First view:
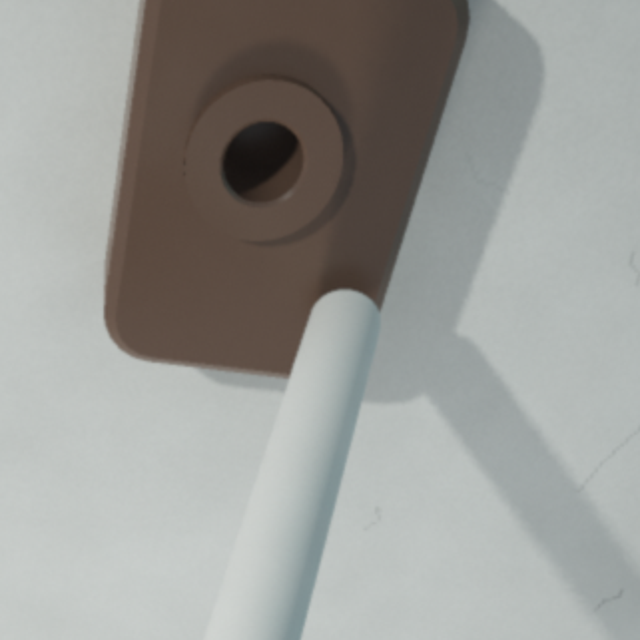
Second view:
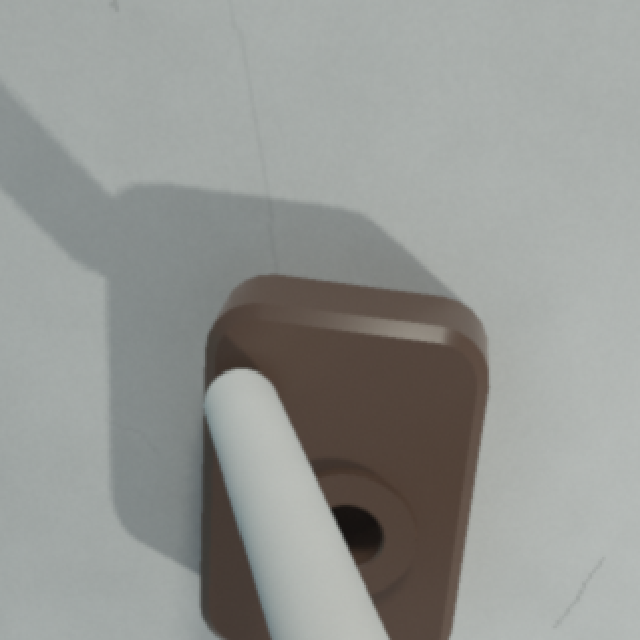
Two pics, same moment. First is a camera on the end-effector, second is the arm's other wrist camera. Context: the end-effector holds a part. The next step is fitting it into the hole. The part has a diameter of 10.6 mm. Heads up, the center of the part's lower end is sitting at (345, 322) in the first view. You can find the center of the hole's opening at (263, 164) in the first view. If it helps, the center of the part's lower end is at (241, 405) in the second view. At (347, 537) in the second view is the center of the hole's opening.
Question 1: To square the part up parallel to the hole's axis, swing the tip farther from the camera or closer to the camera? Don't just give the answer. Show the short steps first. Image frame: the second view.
Tip at (241, 405)
50 mm back along its center line: (296, 551)
If it were straight, that would be at (171, 578)
The difference has a component of 50.3 px closer to the camera
At about 7.79 px/mm, that's 50.3 / 7.79 = 6.5 mm
Its back end leans asin(6.5 / 50) = 7° that way, so its tip points farther from the camera
Final answer: closer
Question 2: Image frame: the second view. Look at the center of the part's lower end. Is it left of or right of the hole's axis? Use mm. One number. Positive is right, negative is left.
-20.2
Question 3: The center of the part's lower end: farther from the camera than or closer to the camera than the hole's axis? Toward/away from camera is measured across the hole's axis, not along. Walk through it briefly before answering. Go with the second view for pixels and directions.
The second view: tip at (241, 405), hole at (347, 537)
The first view: tip at (345, 322), hole at (263, 164)
Let g be the gap along the axis, d the offset away from the second view's camera, and s the offset to the right in the second view
s ≈ -20.2 mm
In the second view it looks -16.2 mm out along the axis: 0.48 g + 0.87 d + 0.1 s = -16.2
In the first view it looks 24.1 mm out along the axis: 0.39 g - 0.76 d - 0.52 s = 24.1
Solving: g = 1.5 mm, d = -17.1 mm
Final answer: closer
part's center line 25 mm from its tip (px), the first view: (316, 420)
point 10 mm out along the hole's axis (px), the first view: (270, 196)
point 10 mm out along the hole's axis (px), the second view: (341, 569)
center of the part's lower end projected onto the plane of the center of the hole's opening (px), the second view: (243, 401)
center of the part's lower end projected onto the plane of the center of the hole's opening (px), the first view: (343, 317)
